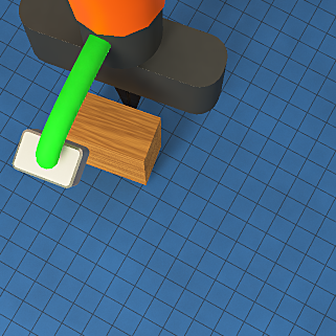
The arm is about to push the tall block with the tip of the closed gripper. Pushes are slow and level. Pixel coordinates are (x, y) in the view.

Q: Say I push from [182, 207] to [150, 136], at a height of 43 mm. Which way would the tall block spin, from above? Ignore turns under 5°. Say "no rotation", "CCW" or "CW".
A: CCW
